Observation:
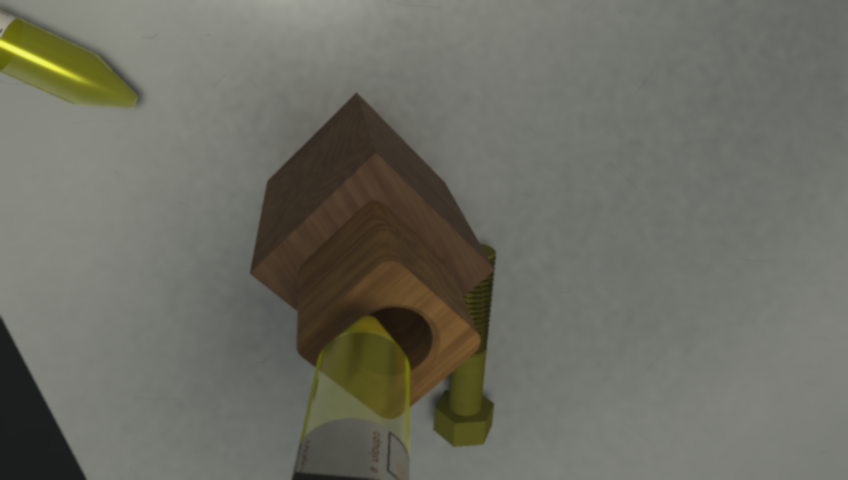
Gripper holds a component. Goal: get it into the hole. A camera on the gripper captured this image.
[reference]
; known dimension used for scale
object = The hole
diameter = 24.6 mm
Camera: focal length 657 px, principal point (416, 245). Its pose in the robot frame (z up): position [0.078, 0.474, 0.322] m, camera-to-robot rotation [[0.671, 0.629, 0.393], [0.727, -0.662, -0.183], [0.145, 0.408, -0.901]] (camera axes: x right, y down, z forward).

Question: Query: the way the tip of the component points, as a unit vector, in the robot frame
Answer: [0.07, 0.13, -0.99]

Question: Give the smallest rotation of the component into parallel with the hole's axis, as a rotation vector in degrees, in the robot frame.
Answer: [-7, 4, 0]

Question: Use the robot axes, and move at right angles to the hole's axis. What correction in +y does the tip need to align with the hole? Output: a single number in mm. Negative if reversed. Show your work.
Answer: Move right ≈ 6.2 mm, along [0.58, 0.82, 0.00]
Move away from the camera ≈ 13.0 mm, along [0.82, -0.58, 0.00]
y: 6.2 × 0.82 + 13.0 × -0.58 = -2.5 mm
Final answer: -2.5

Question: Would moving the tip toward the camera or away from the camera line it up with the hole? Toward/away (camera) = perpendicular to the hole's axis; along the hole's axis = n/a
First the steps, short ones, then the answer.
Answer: Tip at (368, 324), hole at (393, 345)
Gap along the axis ≈ 6.7 mm
Pushed straight in, it lands at (366, 312)
Its miss has a component of 37.3 px toward the camera
Scale that way ≈ 2.87 px/mm
Offset = 37.3 / 2.87 = 13.0 mm
Final answer: away

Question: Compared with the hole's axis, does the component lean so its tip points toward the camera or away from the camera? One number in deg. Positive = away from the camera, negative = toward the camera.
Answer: -1

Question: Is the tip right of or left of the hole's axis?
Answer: left
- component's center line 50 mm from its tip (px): (354, 452)
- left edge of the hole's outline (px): (353, 353)
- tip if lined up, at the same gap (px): (396, 358)
